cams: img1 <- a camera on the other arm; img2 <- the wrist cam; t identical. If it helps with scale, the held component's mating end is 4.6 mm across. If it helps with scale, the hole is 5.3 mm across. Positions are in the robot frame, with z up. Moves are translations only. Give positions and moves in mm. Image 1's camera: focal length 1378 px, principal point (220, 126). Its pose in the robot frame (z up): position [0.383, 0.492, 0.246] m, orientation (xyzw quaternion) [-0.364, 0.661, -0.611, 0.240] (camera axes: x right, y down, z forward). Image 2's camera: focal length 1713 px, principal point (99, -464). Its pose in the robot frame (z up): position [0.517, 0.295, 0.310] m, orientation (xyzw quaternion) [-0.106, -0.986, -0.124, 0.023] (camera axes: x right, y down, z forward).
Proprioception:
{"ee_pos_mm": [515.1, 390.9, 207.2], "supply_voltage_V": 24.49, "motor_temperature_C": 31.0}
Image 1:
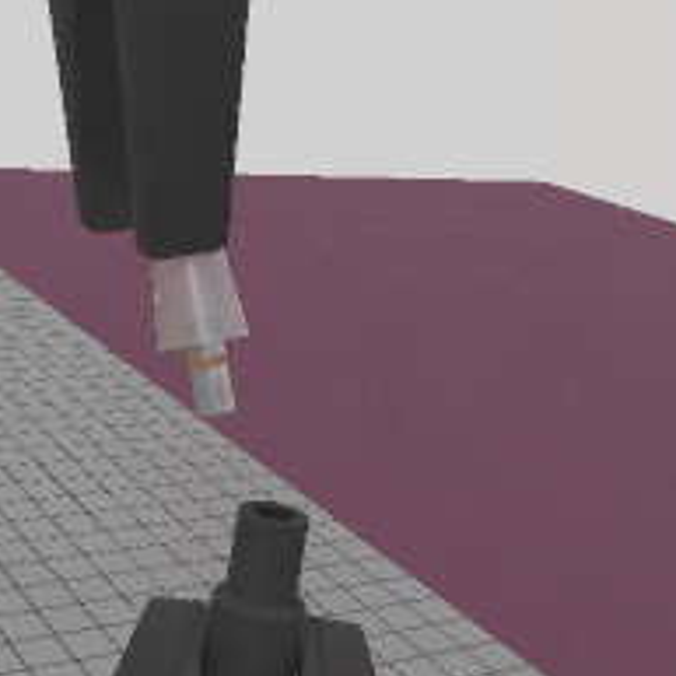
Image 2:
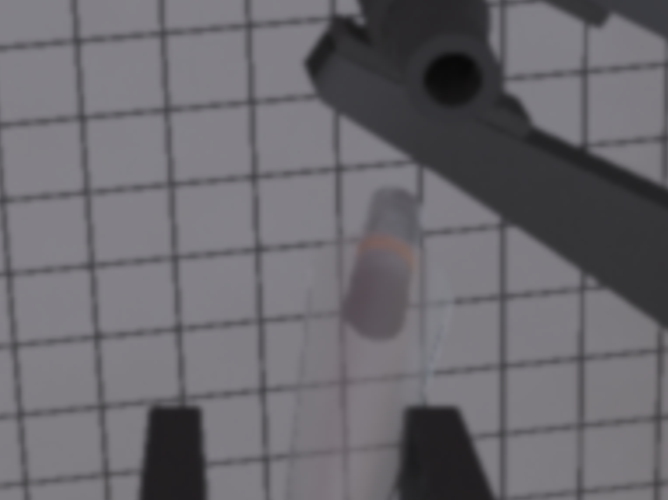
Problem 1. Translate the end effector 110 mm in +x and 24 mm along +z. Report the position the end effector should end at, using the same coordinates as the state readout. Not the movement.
[625.1, 390.9, 231.2]
